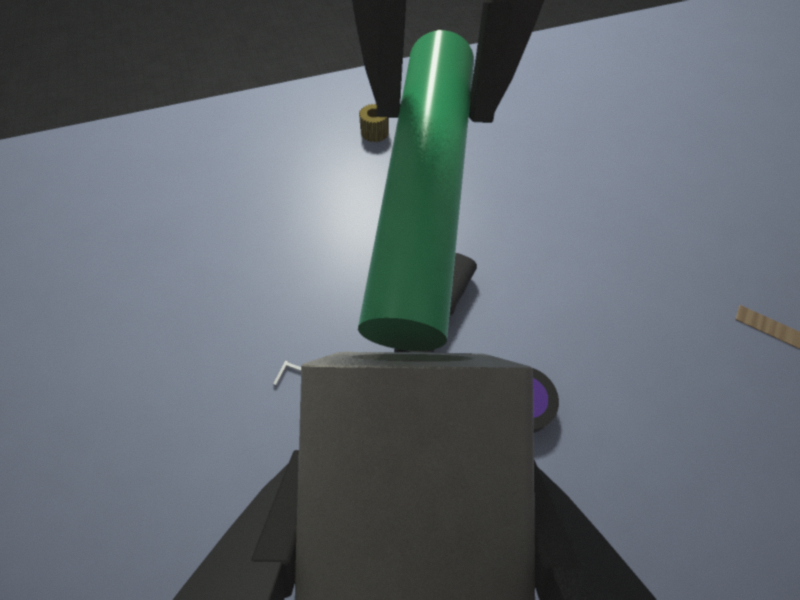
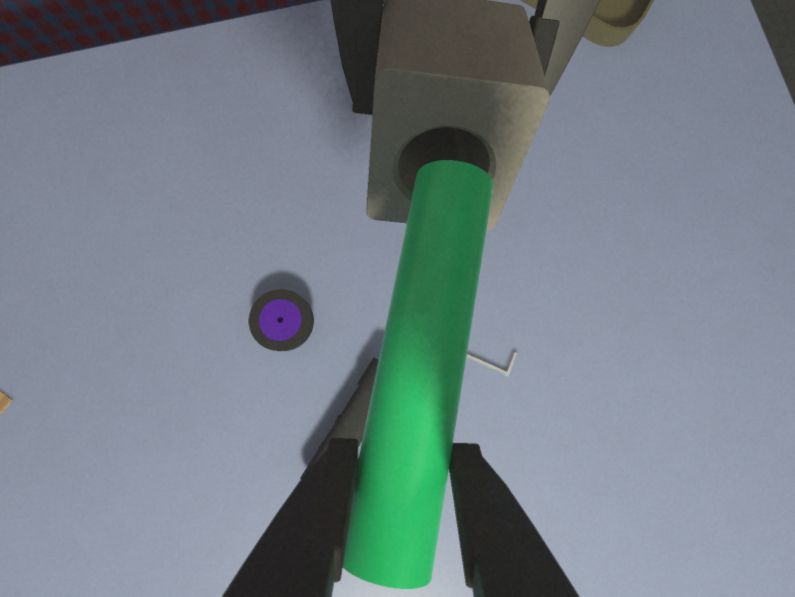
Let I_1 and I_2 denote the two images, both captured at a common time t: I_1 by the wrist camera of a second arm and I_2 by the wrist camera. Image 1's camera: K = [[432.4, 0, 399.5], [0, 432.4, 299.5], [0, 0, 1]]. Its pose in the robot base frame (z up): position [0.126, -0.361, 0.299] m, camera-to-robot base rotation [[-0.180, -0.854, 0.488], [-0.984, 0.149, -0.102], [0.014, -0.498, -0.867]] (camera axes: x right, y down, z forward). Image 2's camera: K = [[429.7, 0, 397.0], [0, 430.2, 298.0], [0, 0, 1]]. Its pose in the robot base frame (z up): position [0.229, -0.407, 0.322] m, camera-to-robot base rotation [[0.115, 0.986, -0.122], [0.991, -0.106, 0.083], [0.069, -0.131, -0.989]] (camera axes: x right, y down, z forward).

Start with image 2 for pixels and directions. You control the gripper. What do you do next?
Tilt the grasped rod's rear end 12° right and 19° closer to the camera, pivoting on its tip. Move the grasped rod 3.4 mm left. Then push it straight in.
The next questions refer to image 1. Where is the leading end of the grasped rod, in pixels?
(402, 335)
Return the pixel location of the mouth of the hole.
(413, 357)
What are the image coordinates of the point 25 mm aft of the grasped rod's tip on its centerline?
(413, 259)
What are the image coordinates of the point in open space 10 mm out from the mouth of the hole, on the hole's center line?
(413, 321)
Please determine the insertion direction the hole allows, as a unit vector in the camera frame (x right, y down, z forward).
[-0.01, 1.00, -0.07]
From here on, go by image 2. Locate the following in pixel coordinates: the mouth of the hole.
(443, 171)
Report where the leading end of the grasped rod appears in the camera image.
(454, 182)
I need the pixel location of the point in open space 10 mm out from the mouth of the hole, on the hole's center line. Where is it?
(444, 192)
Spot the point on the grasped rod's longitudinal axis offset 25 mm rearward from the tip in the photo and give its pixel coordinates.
(441, 253)
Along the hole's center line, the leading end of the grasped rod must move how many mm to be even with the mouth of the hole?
6.0 mm
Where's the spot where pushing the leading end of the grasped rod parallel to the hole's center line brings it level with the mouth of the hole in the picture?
(453, 170)
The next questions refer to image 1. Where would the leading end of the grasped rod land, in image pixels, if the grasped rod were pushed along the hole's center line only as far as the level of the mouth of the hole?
(401, 357)
